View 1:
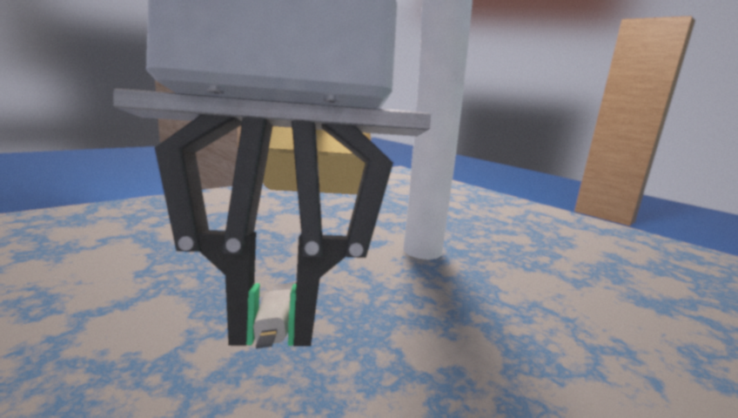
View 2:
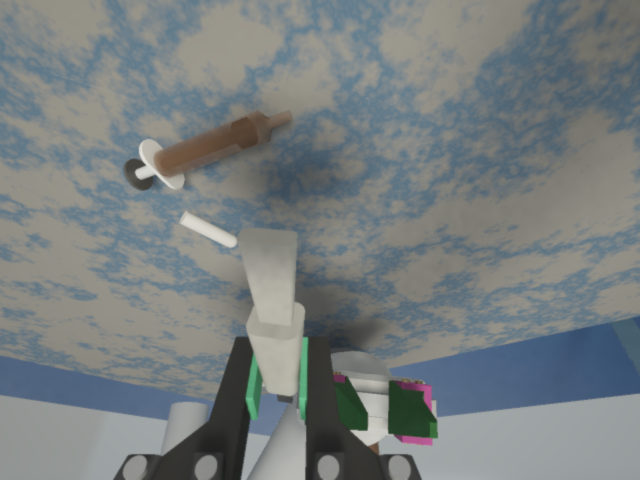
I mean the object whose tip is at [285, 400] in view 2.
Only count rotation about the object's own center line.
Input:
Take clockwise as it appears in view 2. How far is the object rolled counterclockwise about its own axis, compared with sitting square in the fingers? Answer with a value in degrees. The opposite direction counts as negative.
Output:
-9
